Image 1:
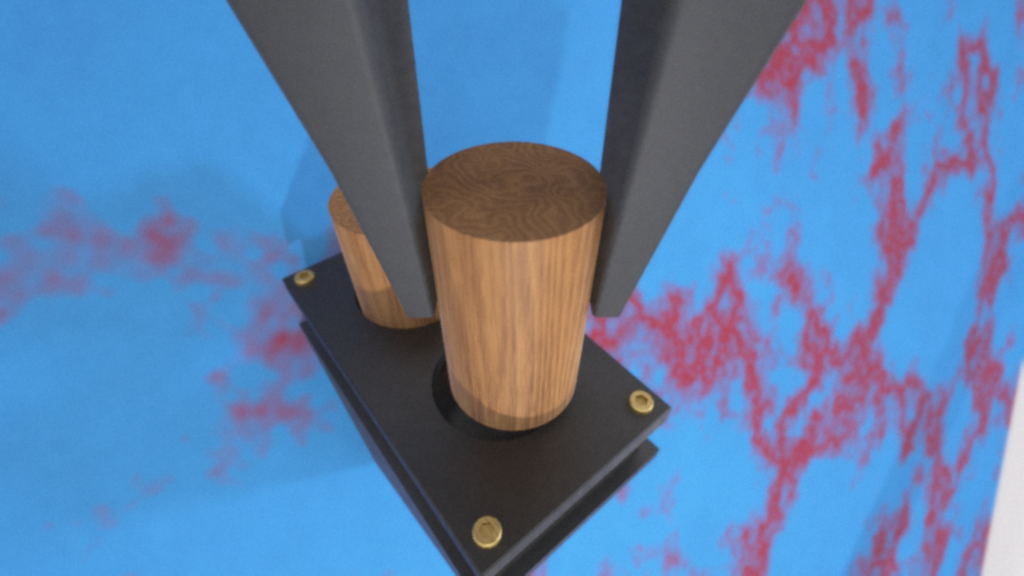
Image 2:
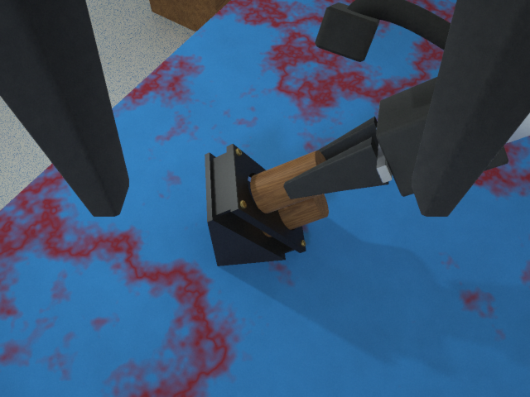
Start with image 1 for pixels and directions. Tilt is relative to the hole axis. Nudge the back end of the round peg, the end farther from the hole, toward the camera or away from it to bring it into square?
Toward the camera

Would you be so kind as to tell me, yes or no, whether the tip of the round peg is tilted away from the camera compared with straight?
No

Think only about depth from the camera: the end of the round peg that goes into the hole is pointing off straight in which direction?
Toward the camera

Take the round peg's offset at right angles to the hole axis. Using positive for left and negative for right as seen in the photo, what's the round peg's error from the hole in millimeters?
-3.7 mm

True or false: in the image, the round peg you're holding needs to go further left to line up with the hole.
True

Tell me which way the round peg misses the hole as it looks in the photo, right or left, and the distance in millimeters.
Right, 3.7 millimeters
